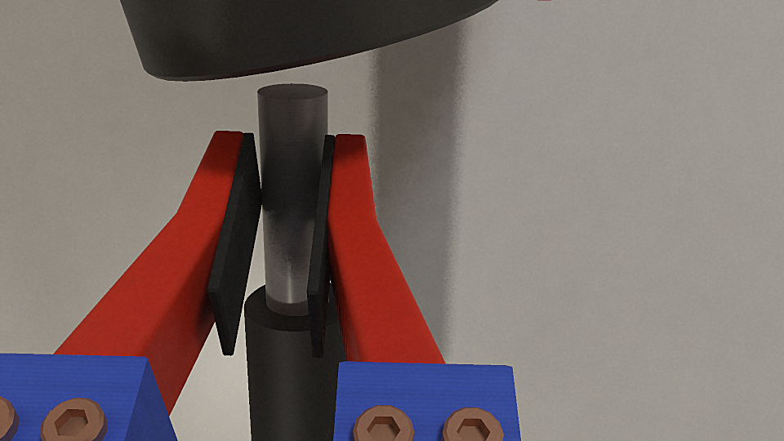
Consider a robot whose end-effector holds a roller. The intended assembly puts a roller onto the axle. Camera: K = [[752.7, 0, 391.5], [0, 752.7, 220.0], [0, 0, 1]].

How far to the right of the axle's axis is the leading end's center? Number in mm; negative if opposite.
5
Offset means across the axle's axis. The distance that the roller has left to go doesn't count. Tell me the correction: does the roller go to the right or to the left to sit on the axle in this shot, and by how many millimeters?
To the left, 5 millimeters
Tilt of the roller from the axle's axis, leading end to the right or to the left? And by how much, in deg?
right, 13°
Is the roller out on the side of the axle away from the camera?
Yes
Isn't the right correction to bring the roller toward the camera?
Yes
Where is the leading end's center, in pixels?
[327, 26]
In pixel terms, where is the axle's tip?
[292, 91]
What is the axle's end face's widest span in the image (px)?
70 px
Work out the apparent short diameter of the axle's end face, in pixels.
16 px
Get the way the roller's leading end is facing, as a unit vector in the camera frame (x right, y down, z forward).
[0.21, 0.89, 0.40]
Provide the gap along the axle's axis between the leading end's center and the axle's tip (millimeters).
9 mm
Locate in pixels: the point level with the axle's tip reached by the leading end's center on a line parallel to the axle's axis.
[328, 85]
